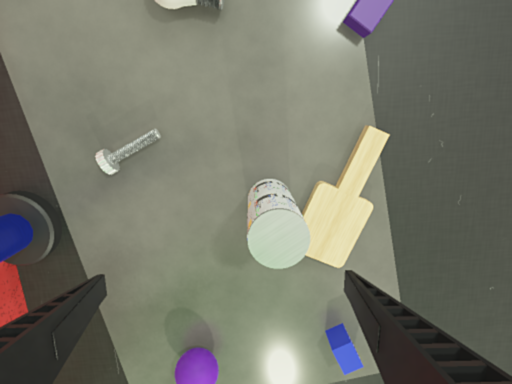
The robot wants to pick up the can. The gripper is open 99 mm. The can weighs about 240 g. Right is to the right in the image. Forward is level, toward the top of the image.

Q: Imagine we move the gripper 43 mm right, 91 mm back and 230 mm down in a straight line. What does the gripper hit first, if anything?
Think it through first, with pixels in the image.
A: Path of the gripper's tip: (226, 282) to (277, 254)
Height above the table: 268 mm to 39 mm
Nothing is in the way.
Answer: Nothing
